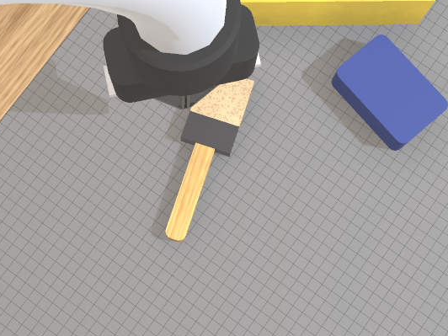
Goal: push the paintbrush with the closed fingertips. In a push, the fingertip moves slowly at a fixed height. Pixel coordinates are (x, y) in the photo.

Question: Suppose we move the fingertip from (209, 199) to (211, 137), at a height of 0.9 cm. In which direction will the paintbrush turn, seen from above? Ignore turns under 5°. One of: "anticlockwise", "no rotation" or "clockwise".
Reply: no rotation
